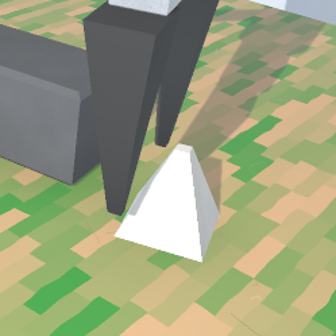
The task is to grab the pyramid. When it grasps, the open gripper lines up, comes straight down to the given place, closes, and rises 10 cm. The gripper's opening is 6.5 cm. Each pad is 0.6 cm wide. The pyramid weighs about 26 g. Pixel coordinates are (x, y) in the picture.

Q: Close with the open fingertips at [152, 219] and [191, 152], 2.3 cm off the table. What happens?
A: It's held firmly, and lifts cleanly.
